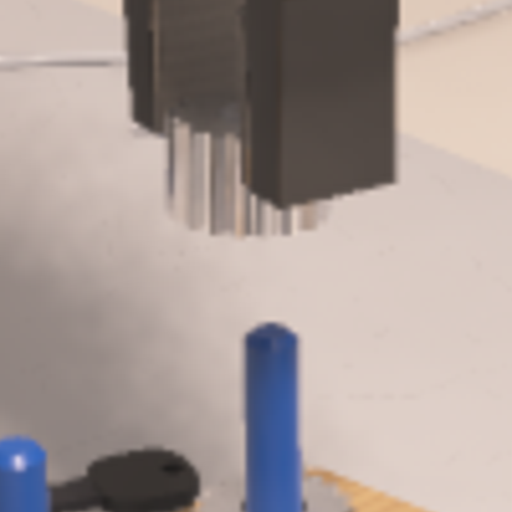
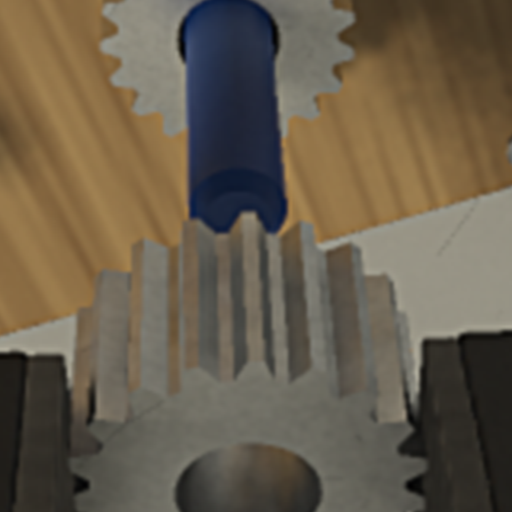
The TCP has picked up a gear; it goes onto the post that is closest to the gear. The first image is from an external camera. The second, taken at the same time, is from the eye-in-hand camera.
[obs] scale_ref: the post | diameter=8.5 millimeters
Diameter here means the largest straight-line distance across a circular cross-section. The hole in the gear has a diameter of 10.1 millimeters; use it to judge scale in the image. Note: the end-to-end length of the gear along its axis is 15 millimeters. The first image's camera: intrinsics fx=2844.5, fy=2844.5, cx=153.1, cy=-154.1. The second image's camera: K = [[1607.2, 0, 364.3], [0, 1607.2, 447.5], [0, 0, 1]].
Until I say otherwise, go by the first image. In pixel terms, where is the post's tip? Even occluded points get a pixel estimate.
(271, 330)
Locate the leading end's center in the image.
(249, 209)
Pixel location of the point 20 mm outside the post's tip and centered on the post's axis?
(269, 206)
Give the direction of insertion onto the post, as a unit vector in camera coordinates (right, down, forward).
[0.02, 0.97, 0.24]
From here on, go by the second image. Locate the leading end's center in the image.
(242, 345)
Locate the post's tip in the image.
(238, 219)
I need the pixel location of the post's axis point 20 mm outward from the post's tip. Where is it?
(247, 376)
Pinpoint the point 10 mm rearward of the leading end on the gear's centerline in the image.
(246, 442)
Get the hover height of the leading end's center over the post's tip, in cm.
2.04 cm
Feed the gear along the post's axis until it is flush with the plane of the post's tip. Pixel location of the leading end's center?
(233, 185)
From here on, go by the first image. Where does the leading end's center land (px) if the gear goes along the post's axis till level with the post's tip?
(252, 336)
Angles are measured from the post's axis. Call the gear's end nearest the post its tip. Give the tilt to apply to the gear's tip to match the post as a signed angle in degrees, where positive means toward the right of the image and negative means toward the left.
+2°
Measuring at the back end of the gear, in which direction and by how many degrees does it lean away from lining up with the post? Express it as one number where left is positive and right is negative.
-2°
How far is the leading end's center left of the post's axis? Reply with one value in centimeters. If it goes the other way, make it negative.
0.29
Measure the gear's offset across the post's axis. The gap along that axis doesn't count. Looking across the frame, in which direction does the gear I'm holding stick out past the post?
To the left.
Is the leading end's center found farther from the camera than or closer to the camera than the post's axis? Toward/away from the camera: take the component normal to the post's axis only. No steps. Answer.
Closer
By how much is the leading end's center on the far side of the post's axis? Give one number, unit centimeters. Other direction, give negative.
-0.20
